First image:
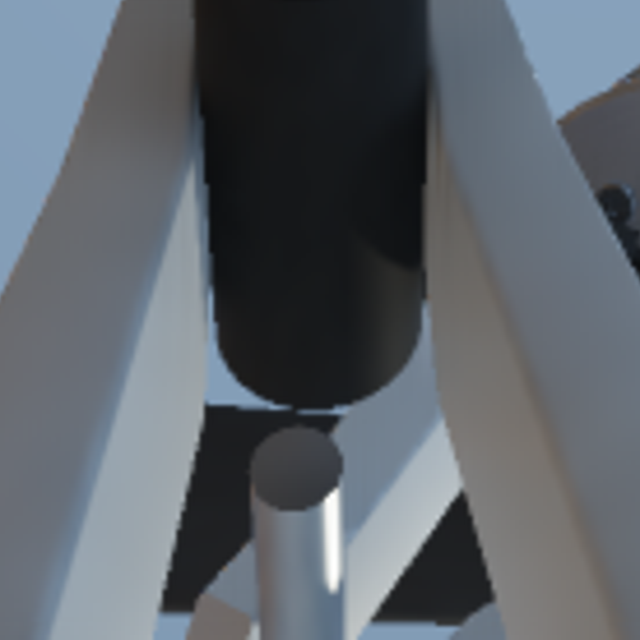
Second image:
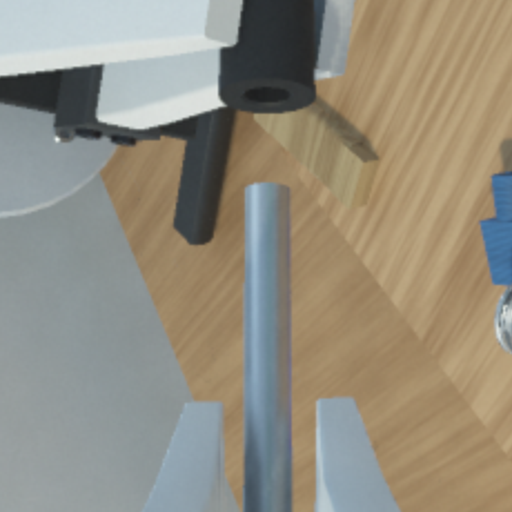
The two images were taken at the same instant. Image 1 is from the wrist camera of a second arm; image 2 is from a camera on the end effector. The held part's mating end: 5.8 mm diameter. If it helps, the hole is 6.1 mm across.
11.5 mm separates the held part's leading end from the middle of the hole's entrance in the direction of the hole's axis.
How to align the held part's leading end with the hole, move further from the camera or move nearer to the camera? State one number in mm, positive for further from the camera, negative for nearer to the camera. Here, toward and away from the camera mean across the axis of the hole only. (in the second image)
-3
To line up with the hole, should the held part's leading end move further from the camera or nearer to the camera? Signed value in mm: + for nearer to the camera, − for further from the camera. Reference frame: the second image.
3
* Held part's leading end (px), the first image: (296, 468)
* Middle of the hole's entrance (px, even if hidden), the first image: (319, 318)
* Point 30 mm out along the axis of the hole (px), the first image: (326, 587)
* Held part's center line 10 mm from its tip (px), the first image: (299, 556)
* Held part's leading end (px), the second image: (267, 189)
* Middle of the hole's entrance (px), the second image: (267, 97)
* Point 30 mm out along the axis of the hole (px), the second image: (267, 328)
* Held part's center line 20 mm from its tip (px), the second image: (267, 344)
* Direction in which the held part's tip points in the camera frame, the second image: [-0.04, -0.96, 0.29]
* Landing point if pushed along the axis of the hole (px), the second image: (267, 105)
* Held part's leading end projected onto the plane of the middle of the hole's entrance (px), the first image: (292, 357)
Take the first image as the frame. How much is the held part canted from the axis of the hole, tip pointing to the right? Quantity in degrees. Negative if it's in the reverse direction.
0
